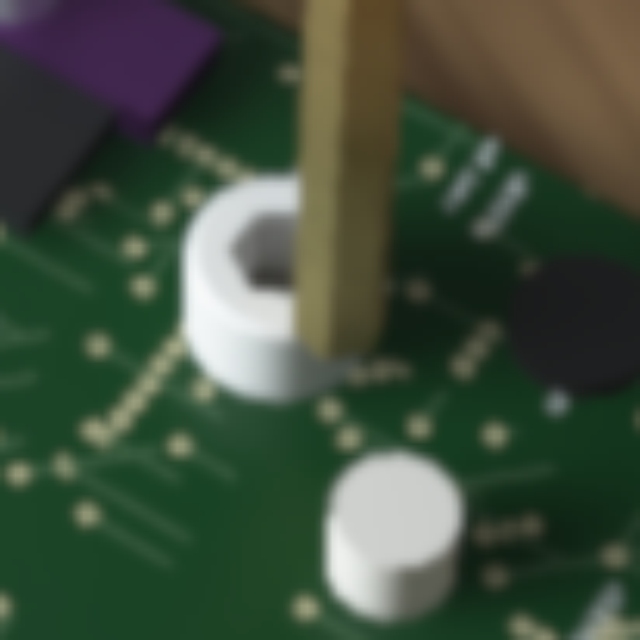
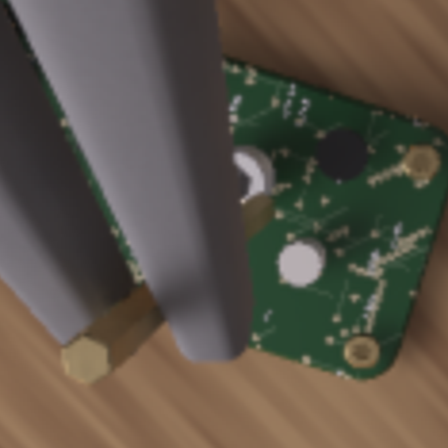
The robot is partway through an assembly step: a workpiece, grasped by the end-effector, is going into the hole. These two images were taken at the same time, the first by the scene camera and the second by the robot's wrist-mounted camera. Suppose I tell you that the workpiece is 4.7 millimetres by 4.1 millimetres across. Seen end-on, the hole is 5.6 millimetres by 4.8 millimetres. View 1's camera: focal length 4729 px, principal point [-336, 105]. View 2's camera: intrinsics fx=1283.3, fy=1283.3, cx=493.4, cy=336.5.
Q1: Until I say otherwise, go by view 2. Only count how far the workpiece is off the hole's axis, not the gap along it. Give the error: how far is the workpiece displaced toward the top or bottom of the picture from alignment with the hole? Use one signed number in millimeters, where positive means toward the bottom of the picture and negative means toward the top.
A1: +3.5 mm

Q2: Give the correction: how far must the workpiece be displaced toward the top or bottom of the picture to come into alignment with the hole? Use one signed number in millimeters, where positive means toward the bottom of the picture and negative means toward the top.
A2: -3.5 mm

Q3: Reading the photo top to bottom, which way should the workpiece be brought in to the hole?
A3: Toward the top

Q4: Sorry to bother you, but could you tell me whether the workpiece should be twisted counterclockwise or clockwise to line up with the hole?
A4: Clockwise

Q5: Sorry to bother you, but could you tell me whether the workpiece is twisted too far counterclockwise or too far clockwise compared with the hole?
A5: Counterclockwise

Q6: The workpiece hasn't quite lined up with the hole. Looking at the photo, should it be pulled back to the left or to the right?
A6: It should be pulled back to the left.
